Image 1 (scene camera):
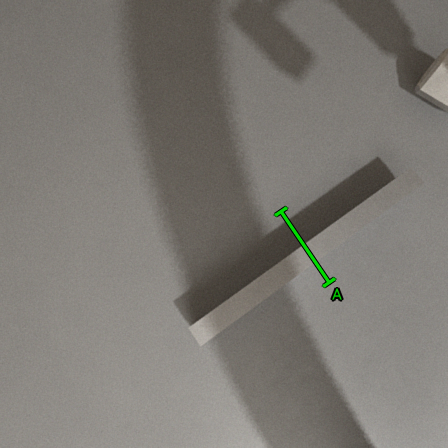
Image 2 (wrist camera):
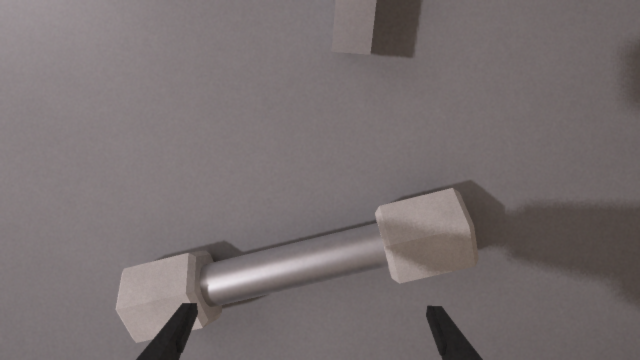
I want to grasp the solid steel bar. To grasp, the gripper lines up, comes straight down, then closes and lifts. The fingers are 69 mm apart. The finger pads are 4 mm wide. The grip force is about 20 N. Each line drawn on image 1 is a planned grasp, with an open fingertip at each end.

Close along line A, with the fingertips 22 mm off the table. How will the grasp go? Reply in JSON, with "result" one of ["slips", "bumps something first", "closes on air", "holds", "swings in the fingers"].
{"result": "holds"}
